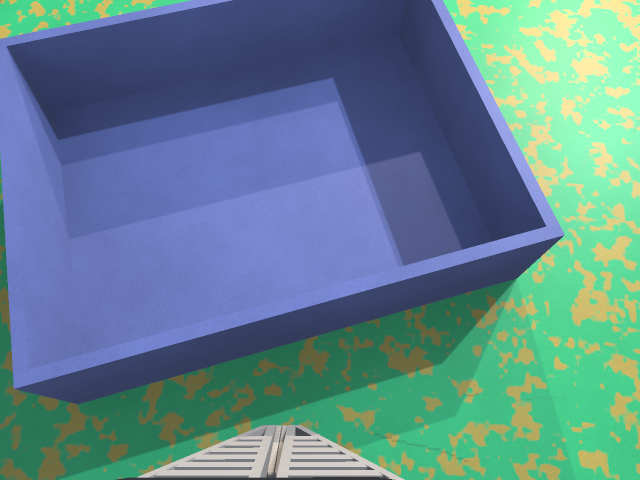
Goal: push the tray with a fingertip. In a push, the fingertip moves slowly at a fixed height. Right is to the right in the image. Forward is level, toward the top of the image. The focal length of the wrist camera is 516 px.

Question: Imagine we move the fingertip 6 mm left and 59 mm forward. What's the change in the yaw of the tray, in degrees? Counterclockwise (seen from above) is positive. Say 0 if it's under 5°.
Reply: 0

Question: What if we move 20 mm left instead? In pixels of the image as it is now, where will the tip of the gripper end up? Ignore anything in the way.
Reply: [214, 433]
